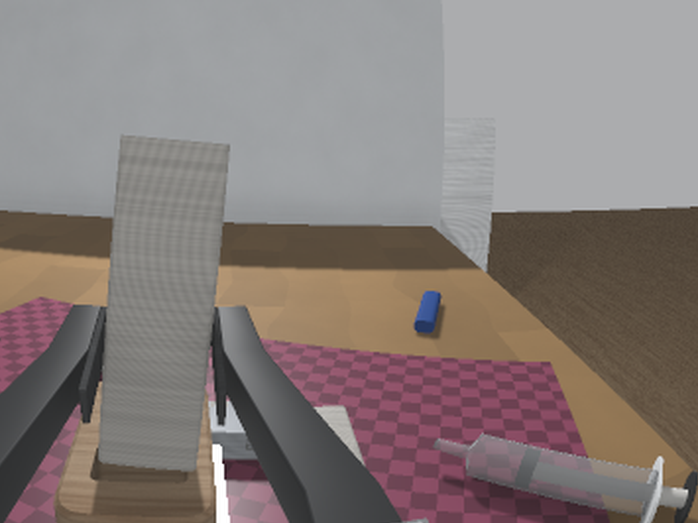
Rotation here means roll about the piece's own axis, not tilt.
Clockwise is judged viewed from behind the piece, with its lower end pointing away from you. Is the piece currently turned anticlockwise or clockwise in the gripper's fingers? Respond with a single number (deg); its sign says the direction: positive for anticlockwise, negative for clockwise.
0
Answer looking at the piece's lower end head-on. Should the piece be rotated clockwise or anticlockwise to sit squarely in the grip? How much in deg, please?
0 degrees
